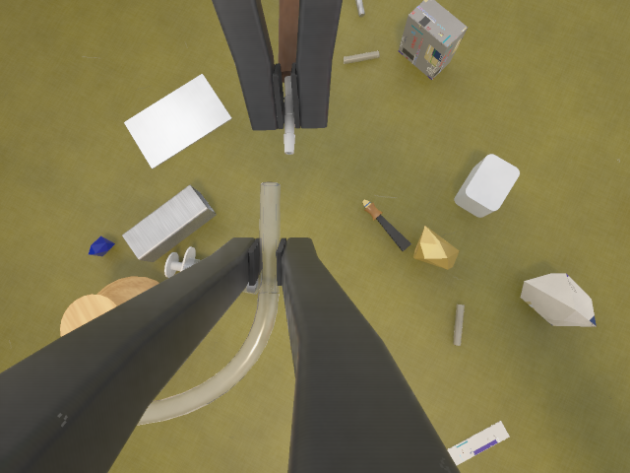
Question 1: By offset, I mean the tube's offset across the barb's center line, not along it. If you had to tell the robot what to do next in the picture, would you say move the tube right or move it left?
I'd say move it right.
